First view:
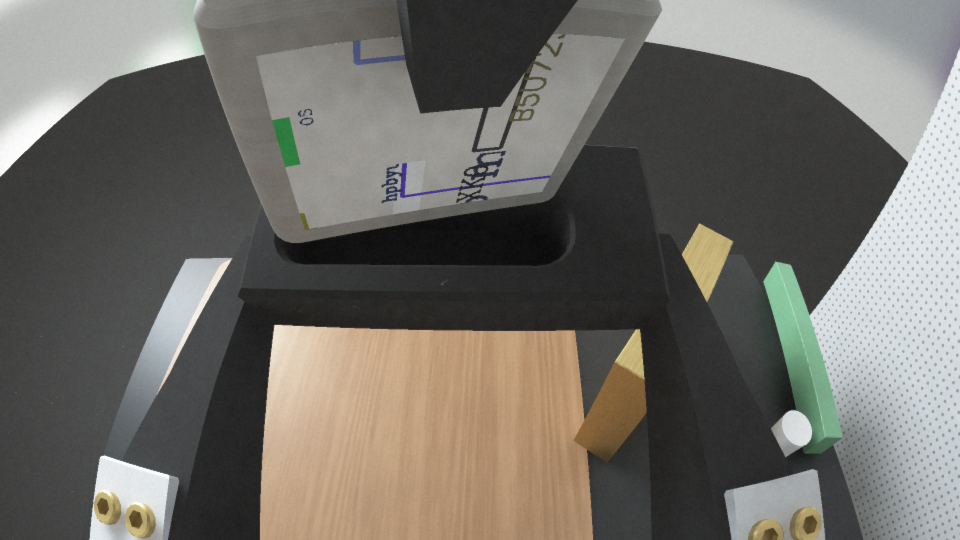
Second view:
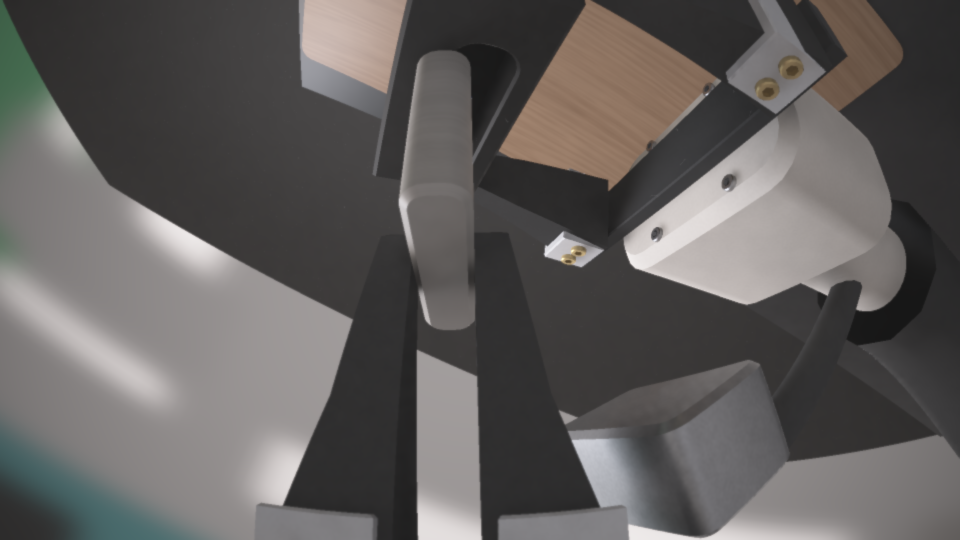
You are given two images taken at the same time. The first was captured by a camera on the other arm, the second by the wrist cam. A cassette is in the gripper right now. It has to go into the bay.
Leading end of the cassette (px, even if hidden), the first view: [419, 194]
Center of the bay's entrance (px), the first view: [418, 223]
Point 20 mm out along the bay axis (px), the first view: [401, 152]
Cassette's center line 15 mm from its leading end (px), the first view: [426, 137]
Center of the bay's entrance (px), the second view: [459, 123]
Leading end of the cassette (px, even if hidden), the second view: [448, 134]
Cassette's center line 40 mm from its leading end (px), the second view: [444, 265]
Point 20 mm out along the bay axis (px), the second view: [455, 185]
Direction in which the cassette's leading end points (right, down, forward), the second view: [-0.03, -0.85, 0.53]
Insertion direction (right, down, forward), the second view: [0.03, -0.93, 0.37]
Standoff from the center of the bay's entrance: 5.0 mm
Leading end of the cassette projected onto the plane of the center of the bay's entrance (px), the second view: [449, 119]
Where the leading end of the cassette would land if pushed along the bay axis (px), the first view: [422, 210]

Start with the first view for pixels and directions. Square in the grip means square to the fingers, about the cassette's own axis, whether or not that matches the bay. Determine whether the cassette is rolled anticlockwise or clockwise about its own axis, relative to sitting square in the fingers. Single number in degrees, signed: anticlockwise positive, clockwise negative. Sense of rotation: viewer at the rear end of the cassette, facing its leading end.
0

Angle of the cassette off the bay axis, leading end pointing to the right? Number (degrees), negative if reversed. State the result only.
-10

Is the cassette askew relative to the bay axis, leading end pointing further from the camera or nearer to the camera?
Further

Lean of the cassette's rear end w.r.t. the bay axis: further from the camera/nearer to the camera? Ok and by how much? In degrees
Nearer, 3°

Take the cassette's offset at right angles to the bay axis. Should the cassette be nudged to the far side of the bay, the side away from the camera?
No

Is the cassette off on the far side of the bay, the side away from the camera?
Yes

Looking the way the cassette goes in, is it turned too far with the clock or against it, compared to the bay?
Against it

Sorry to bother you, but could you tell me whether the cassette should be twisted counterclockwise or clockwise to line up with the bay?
Clockwise
